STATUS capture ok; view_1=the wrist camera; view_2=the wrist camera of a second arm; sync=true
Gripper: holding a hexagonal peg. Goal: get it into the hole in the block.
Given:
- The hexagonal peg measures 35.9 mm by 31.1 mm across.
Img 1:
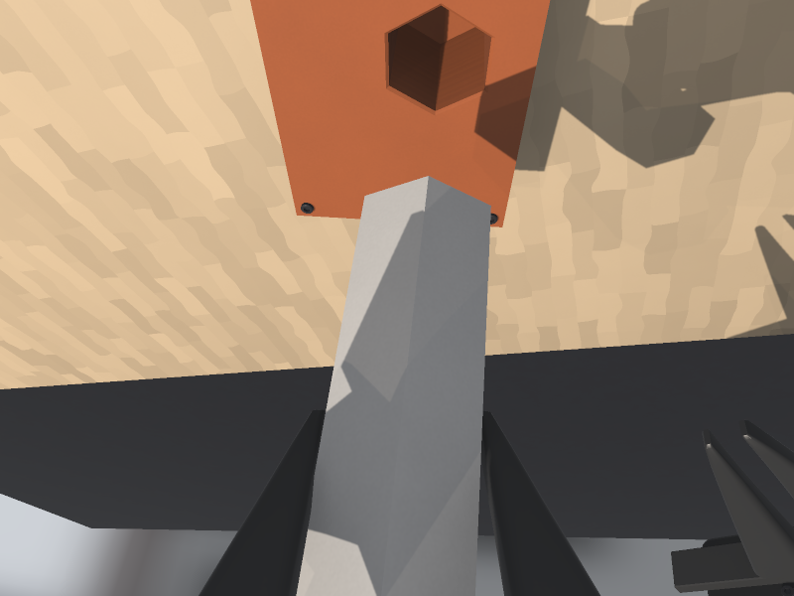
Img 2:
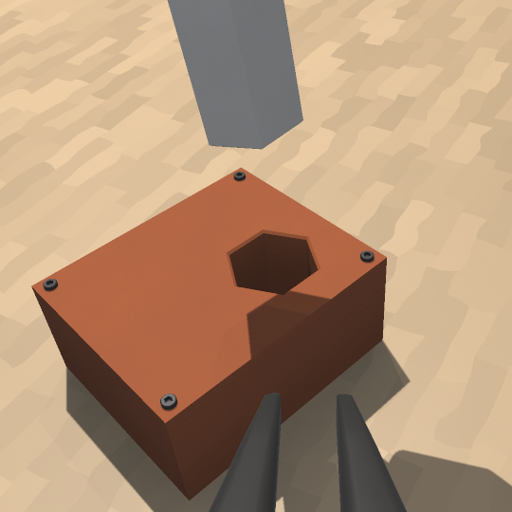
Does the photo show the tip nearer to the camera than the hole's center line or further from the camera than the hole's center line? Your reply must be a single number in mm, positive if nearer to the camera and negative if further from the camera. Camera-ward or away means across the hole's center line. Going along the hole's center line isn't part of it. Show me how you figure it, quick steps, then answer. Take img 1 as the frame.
Img 1: tip at [426, 219], hole at [437, 64]
Img 2: tip at [251, 120], hole at [272, 260]
Let g be the gap along the axis, d the offset away from img 1's camera, and s the offset to the right in img 1
s ≈ 0.2 mm
In img 1 it looks 37.3 mm out along the axis: 0.53 g + 0.85 d = 37.3
In img 2 it looks 46.4 mm out along the axis: 0.73 g - 0.41 d - 0.54 s = 46.4
Solving: g = 65.4 mm, d = 3.1 mm
=> -3.1

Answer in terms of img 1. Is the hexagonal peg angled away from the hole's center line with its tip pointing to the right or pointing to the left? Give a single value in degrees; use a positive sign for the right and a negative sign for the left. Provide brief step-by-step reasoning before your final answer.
Tip at [426, 219]
50 mm back along its center line: [406, 403]
If it were straight, that would be at [413, 394]
The difference has a component of 6.0 px to the left
At about 4.69 px/mm, that's 6.0 / 4.69 = 1.3 mm
Its back end leans asin(1.3 / 50) = 1° that way, so its tip points to the right
=> 1

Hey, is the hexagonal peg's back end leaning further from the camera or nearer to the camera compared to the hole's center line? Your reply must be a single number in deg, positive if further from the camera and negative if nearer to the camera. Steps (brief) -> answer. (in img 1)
If it were straight, the hexagonal peg would be seen about 47° from end-on
It's seen about 53° from end-on
Its back end leans 53 - 47 = 6° further from the camera, so its tip points nearer to the camera
=> 6
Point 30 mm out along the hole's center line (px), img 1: [433, 123]
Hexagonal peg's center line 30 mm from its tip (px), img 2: [232, 37]
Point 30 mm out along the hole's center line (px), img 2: [266, 200]
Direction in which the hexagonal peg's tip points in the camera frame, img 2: [0.14, 0.69, 0.71]
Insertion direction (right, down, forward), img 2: [0.04, 0.73, 0.68]
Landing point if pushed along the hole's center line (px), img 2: [267, 264]
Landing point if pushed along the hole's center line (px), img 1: [438, 72]

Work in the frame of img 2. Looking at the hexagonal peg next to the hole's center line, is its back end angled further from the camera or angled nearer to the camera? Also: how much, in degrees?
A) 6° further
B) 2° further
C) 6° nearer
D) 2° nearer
D

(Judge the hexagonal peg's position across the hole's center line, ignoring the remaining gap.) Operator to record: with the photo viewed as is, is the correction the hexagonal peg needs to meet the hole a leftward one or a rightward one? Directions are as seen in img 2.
Rightward

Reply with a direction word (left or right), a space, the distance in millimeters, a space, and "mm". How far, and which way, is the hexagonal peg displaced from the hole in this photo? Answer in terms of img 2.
left 2.3 mm
